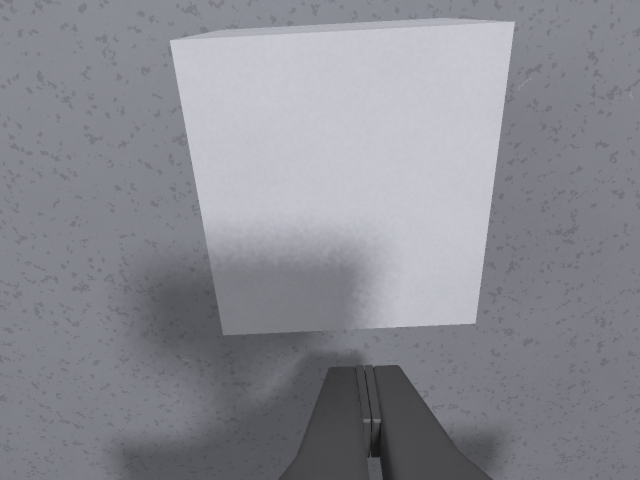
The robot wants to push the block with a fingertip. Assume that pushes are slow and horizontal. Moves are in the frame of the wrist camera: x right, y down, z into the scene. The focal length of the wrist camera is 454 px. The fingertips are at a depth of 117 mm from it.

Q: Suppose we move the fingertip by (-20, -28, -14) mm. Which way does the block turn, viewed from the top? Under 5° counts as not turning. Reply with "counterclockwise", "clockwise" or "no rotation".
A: clockwise

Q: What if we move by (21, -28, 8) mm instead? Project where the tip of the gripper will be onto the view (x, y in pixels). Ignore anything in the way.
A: (435, 273)

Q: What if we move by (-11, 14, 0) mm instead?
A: (322, 434)

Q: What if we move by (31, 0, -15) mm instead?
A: (508, 402)

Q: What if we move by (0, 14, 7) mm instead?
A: (361, 427)
